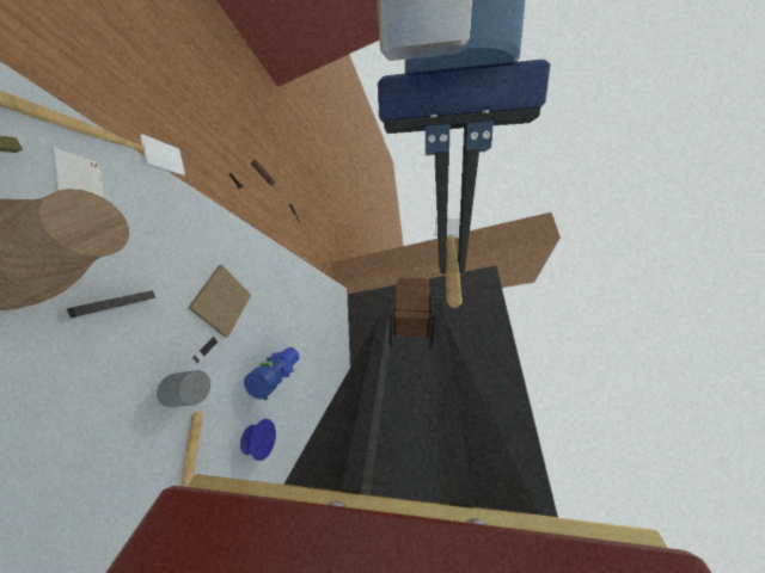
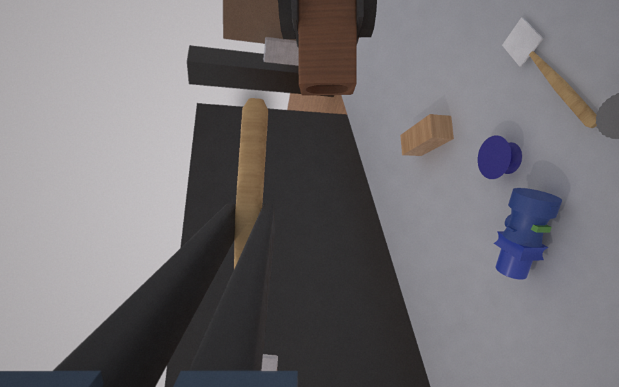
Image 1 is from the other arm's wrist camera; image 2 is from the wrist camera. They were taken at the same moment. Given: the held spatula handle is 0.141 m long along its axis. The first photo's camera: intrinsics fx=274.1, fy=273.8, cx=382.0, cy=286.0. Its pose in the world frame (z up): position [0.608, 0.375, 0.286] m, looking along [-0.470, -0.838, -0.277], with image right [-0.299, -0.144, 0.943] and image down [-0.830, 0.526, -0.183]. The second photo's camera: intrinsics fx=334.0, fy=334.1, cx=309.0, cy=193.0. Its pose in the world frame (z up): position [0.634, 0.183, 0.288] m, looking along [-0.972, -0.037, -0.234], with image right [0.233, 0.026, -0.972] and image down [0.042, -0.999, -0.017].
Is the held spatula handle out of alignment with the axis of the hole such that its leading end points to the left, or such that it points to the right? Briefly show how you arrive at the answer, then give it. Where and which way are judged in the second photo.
Leading end at (256, 100)
50 mm back along its center line: (248, 221)
If it were straight, that would be at (257, 221)
The difference has a component of 8.1 px to the left
At about 2.46 px/mm, that's 8.1 / 2.46 = 3.3 mm
Its rear end leans asin(3.3 / 50) = 4° that way, so its leading end points to the right
=> Right
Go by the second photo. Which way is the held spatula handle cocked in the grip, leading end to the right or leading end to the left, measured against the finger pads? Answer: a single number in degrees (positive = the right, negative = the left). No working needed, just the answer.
3
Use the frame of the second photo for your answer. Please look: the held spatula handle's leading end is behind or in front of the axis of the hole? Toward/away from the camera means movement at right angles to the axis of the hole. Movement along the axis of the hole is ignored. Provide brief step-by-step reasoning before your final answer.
The second photo: leading end at (256, 100), hole at (327, 89)
The first photo: leading end at (454, 305), hole at (412, 288)
Let g be the gap along the axis, d the offset away from the second photo's camera, and s the offset to the right in the second photo
s ≈ -27.8 mm
In the second photo it looks 3.5 mm out along the axis: 0.97 g + 0.25 d + 0.03 s = 3.5
In the first photo it looks -10.3 mm out along the axis: 0.53 g - 0.85 d - 0.08 s = -10.3
Solving: g = 0.6 mm, d = 15.1 mm
=> Behind
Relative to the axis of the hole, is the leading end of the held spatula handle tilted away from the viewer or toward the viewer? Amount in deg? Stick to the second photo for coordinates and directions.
6 degrees away
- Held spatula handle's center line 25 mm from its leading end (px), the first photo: (453, 283)
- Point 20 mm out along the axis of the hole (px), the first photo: (413, 274)
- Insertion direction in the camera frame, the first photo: [-0.11, 0.52, -0.85]
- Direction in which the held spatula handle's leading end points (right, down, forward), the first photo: [-0.16, 0.61, -0.77]
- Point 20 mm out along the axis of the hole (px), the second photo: (327, 143)
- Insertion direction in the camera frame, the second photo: [-0.01, -1.00, -0.04]
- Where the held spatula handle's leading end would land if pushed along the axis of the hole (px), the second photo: (256, 98)
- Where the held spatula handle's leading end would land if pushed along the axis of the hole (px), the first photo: (454, 305)
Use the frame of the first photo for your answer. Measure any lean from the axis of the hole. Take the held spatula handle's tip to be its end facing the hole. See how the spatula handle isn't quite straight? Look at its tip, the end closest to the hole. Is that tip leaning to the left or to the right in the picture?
Left
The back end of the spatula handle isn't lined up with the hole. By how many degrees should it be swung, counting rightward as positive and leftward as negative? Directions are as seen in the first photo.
-4°
